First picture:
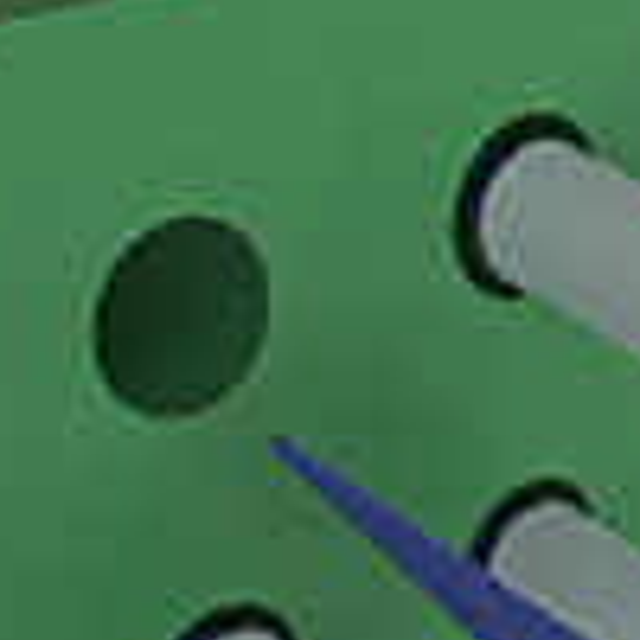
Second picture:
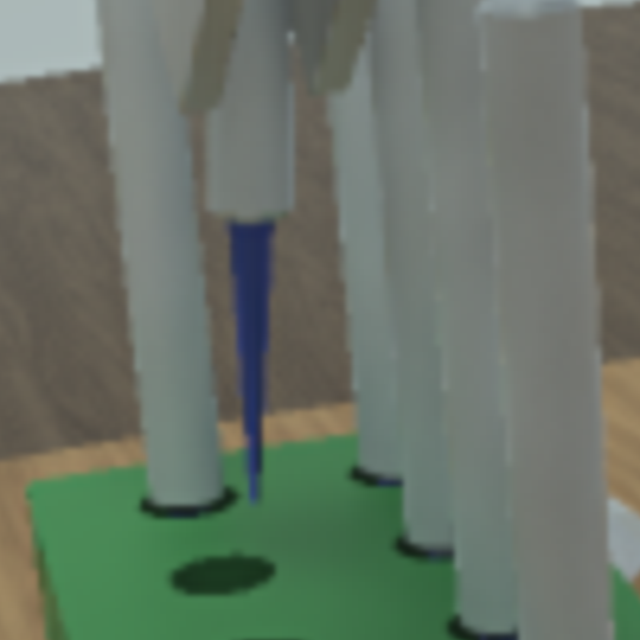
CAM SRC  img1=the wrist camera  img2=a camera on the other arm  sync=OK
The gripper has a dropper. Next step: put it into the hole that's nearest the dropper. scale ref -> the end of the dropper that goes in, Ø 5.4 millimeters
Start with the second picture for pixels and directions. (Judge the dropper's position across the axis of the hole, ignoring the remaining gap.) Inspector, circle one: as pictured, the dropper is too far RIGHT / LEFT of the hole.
Right
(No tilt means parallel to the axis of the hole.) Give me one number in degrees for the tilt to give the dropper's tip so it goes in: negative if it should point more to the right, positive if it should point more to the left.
-5°
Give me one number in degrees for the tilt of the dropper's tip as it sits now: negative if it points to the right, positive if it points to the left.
+5°
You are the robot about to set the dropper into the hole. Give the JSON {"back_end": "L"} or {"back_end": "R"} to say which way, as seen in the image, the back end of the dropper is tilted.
{"back_end": "R"}
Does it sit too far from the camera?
Yes.
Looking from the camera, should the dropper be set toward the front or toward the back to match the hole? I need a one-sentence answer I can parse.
It should be set toward the front.
